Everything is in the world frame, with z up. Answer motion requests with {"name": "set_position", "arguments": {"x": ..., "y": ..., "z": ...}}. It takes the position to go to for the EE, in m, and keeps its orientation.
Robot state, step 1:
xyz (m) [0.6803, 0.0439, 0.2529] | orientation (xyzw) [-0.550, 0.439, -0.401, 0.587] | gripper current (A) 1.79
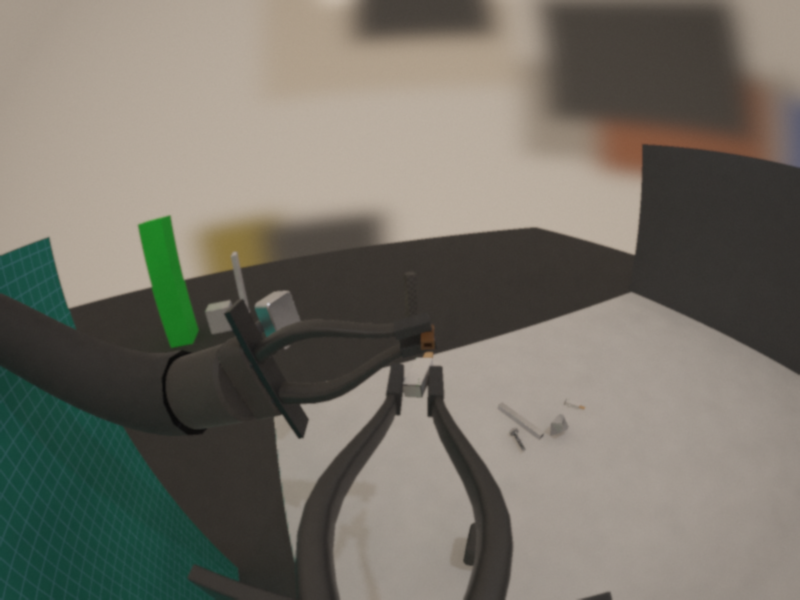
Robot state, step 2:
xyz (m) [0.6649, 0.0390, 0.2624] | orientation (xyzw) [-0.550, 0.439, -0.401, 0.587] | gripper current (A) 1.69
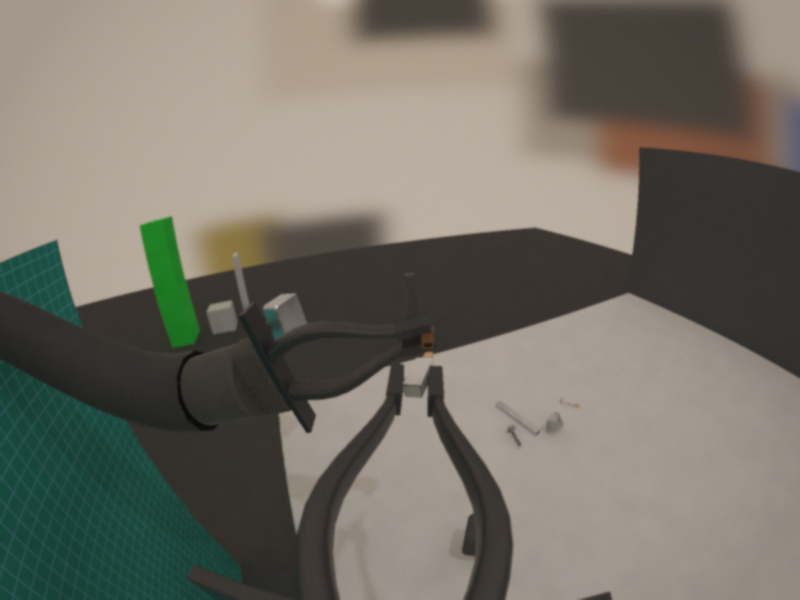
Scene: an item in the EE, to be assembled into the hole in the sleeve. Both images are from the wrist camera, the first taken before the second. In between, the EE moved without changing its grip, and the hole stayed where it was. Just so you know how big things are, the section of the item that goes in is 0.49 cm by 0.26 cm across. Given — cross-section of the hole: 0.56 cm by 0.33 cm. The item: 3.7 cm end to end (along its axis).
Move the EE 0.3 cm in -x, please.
{"name": "set_position", "arguments": {"x": 0.6619, "y": 0.0390, "z": 0.2624}}
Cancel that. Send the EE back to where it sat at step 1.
{"name": "set_position", "arguments": {"x": 0.6803, "y": 0.0439, "z": 0.2529}}
